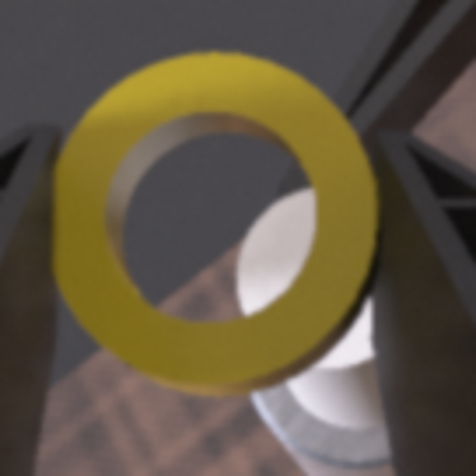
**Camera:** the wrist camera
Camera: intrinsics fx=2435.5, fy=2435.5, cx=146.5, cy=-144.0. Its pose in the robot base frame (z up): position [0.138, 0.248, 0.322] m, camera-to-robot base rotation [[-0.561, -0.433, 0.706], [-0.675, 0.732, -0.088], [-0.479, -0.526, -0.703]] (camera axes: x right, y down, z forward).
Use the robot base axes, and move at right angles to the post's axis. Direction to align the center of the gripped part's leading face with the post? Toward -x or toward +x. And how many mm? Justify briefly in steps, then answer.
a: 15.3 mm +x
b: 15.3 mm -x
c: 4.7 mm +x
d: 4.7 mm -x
Move to the right ≈ 6.2 mm, along [-0.63, -0.69, -0.36]
Move toward the bottom of the picture ≈ 1.2 mm, along [-0.64, 0.72, -0.26]
x: 6.2 × -0.63 + 1.2 × -0.64 = -4.7 mm
Answer: d
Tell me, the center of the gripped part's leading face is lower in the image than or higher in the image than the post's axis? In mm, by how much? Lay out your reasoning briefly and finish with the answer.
Leading end at (223, 232), post at (326, 276)
Gap along the axis ≈ 11.0 mm
Pushed straight on, it lands at (239, 261)
Its miss has a component of 17.0 px toward the top of the picture
Scale that way ≈ 13.9 px/mm
Offset = 17.0 / 13.9 = 1.2 mm
Answer: higher, 1.2 mm
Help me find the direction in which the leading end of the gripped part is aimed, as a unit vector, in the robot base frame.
[0.41, 0.04, -0.91]
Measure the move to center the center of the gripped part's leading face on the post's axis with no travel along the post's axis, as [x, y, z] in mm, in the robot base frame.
[-4.7, -3.4, -2.6]
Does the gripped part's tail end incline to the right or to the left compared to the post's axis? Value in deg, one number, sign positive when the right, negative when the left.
-2
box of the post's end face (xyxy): [237, 188, 417, 367]
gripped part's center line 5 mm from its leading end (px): (212, 218)
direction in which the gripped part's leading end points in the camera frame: [0.18, 0.33, 0.93]
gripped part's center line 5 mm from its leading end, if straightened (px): (215, 218)
